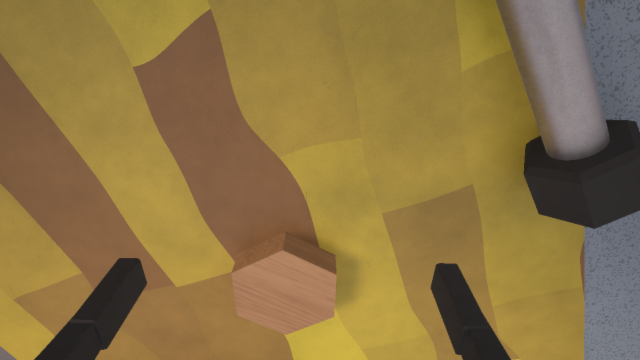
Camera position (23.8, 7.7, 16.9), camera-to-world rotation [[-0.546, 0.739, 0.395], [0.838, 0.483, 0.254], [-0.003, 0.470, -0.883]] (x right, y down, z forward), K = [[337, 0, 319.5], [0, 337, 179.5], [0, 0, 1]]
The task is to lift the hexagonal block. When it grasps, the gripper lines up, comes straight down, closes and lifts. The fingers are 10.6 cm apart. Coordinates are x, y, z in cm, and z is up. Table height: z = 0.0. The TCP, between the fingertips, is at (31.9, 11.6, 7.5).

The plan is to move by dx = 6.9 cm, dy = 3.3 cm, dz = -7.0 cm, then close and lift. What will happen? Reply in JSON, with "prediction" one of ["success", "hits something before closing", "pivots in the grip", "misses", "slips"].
{"prediction": "success"}

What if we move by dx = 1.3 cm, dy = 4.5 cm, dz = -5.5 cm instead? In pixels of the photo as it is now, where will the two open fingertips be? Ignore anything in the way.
(260, 250) and (449, 253)

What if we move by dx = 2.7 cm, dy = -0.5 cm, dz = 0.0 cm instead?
(108, 308) and (376, 312)

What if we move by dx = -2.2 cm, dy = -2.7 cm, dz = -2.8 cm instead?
(129, 156) and (398, 161)

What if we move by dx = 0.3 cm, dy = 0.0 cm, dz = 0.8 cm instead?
(130, 291) and (432, 296)
